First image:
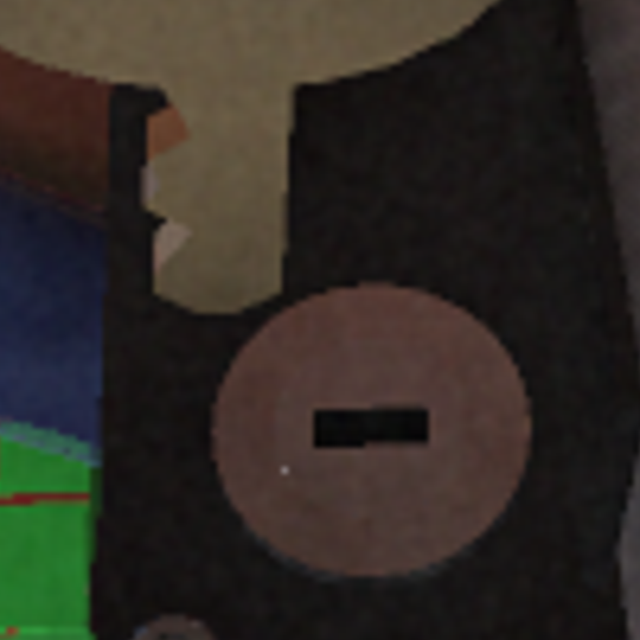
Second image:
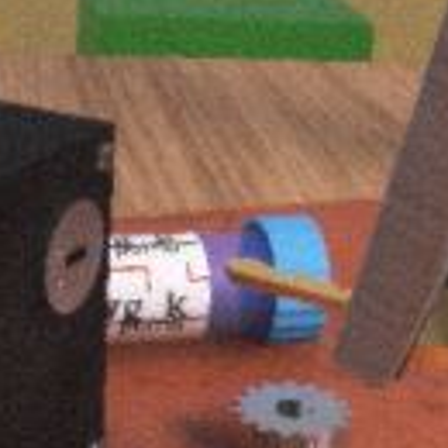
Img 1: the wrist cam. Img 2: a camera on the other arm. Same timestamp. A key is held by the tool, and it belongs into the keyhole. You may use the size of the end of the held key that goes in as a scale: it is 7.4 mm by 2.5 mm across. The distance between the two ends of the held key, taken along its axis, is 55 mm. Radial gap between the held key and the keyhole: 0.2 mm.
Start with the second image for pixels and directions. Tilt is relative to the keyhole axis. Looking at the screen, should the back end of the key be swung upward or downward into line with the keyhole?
upward
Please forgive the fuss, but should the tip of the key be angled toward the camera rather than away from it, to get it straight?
Yes
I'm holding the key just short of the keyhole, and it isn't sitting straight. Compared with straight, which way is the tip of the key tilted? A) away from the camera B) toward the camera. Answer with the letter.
A
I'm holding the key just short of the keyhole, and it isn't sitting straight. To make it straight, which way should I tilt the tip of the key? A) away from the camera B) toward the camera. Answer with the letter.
B
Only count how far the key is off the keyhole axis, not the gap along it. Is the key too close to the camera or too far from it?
Too far
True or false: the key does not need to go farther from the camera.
True
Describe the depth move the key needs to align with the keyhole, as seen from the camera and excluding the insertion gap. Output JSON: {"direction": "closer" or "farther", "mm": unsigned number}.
{"direction": "closer", "mm": 6.7}
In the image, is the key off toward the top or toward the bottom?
Top
